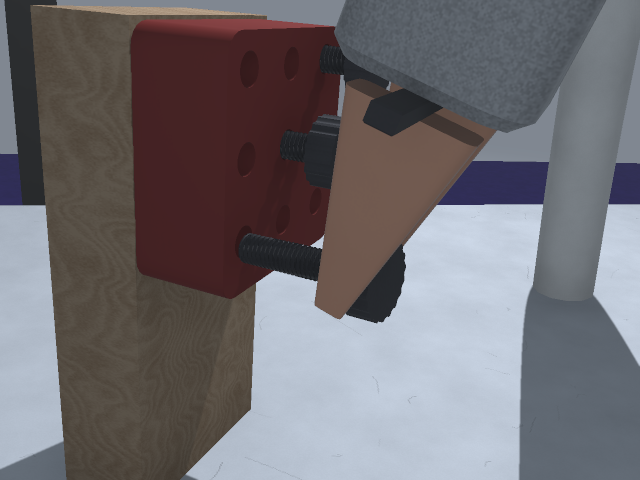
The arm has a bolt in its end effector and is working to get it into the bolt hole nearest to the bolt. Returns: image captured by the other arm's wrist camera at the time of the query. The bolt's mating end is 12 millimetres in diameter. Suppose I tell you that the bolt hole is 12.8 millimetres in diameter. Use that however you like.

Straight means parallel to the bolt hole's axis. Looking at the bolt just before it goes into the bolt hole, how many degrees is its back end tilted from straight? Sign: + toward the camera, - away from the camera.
+8.6°
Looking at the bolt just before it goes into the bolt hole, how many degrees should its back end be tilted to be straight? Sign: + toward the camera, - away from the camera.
-8.6°
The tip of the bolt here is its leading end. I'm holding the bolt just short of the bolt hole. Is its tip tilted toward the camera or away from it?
Away from the camera.
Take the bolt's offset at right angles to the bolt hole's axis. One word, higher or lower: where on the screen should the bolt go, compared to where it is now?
higher
